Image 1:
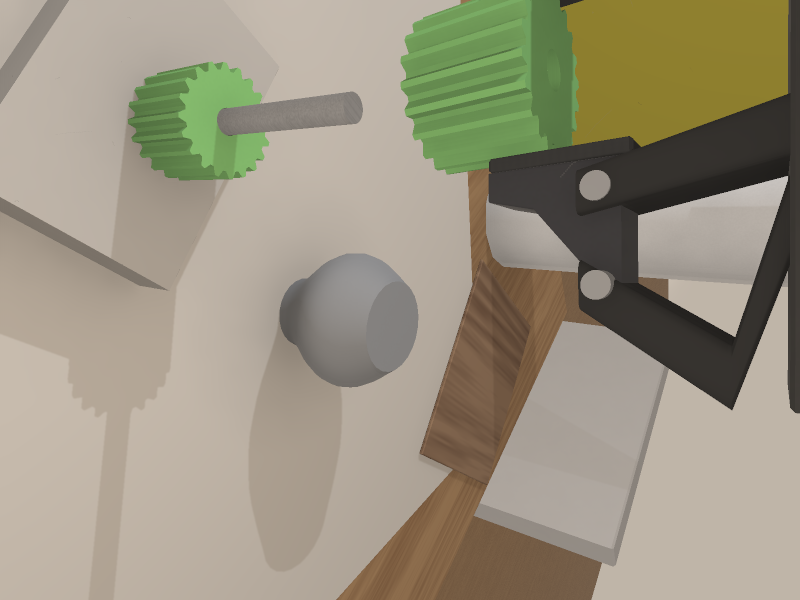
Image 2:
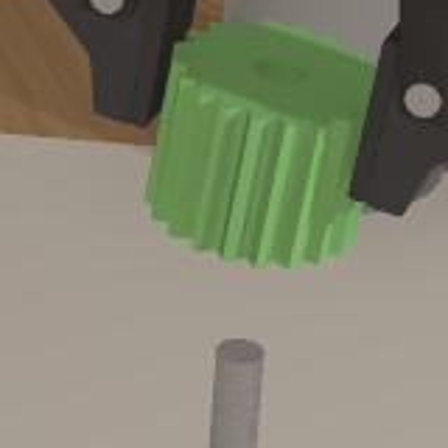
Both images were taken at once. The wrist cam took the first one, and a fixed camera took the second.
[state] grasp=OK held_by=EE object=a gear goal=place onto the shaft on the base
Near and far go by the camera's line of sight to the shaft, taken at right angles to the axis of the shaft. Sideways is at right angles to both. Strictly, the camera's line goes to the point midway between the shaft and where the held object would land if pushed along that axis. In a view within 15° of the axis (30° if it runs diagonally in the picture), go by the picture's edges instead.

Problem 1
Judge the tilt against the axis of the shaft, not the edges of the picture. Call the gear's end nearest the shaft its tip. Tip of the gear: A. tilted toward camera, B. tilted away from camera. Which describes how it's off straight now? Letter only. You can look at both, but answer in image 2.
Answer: B
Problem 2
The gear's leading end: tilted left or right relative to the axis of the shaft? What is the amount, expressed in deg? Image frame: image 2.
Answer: left, 6 degrees
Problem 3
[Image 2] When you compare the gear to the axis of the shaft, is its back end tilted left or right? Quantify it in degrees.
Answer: right, 6 degrees
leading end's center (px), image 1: (442, 98)
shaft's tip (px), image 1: (353, 107)
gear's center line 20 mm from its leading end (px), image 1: (543, 73)
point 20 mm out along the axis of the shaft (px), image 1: (433, 98)
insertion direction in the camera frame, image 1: [-0.82, -0.12, 0.56]
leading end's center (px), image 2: (250, 211)
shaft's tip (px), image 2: (240, 350)
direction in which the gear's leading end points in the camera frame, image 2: [-0.11, 0.84, 0.53]
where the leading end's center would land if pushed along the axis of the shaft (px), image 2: (239, 350)
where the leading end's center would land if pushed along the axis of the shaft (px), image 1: (353, 108)
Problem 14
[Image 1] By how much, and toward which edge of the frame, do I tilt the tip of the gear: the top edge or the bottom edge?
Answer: 6° toward the top edge
